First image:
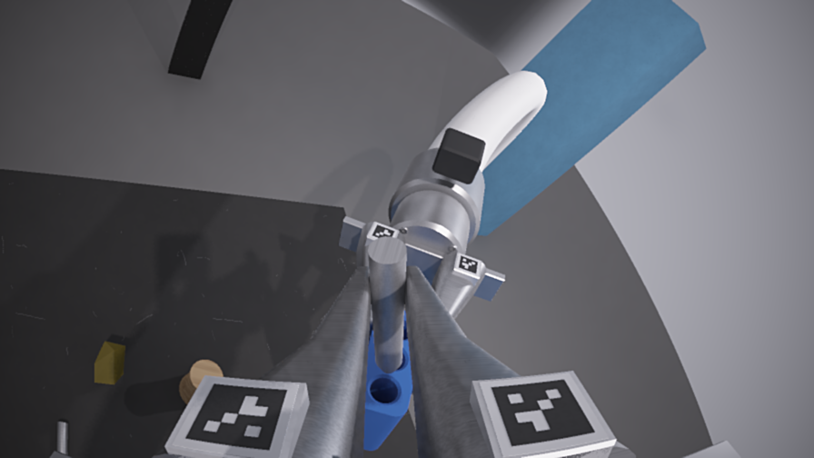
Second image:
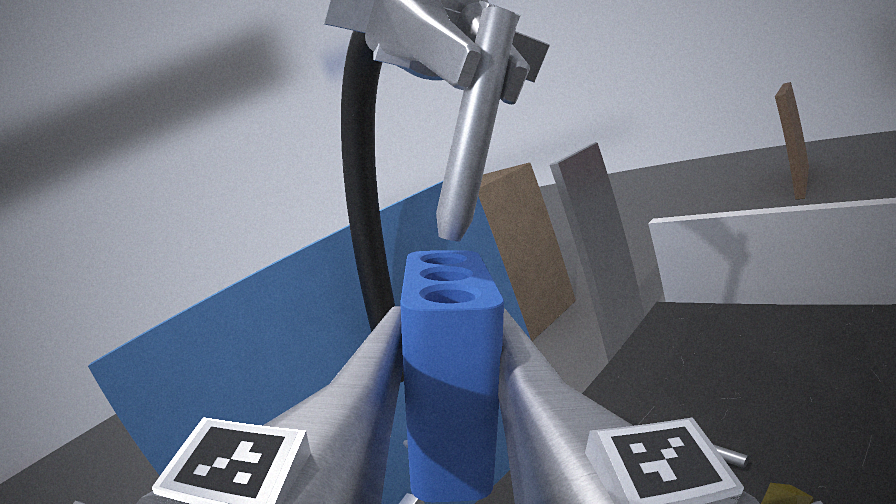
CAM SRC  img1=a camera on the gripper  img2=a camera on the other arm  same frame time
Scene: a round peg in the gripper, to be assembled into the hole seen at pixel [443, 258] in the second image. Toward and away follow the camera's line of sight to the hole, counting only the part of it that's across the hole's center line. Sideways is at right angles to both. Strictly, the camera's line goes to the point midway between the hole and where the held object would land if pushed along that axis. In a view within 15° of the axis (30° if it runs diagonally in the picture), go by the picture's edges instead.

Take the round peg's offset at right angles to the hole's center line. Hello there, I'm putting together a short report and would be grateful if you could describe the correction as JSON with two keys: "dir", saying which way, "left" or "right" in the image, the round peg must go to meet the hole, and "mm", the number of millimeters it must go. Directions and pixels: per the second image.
{"dir": "left", "mm": 1.9}
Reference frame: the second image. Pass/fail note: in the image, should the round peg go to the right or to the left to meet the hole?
To the left
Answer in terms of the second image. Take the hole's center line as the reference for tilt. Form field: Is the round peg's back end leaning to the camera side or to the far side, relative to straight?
The back end leans 3° to the far side.
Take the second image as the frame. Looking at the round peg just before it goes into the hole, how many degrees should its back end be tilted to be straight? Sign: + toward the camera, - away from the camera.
+3°
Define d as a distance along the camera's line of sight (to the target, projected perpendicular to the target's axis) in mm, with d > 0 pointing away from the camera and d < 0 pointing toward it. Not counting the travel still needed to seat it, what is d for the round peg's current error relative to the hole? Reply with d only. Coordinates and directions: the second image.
-7.4
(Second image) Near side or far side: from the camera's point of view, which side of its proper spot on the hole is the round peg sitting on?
Near side
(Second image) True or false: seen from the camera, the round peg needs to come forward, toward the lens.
False
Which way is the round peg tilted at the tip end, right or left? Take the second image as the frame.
Left
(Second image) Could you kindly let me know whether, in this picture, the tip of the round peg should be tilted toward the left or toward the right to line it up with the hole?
The tip should be tilted toward the right.
